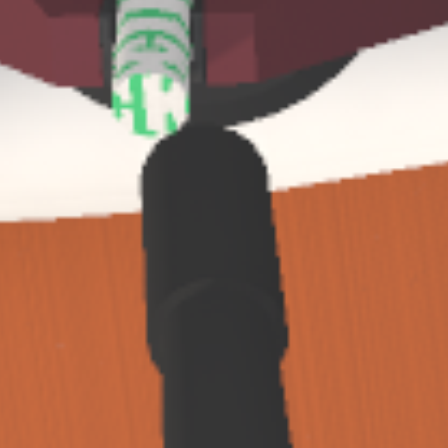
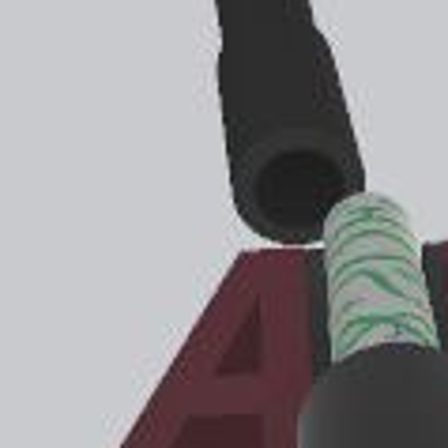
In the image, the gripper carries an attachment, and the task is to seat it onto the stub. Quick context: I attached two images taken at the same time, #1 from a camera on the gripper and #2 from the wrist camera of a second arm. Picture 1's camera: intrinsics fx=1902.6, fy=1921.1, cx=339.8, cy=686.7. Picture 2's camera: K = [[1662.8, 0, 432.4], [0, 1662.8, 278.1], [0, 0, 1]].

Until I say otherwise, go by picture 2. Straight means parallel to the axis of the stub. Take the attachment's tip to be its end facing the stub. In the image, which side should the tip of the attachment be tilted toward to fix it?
Left

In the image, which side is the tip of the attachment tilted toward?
Right

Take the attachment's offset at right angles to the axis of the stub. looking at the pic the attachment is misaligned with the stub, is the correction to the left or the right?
to the right

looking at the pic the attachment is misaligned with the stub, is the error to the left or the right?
to the left

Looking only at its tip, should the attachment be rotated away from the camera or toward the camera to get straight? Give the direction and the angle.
Toward the camera, 10°

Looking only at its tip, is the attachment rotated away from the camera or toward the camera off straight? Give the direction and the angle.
Away from the camera, 10°

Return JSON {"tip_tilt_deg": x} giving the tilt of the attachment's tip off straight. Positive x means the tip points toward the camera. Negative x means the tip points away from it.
{"tip_tilt_deg": -10}
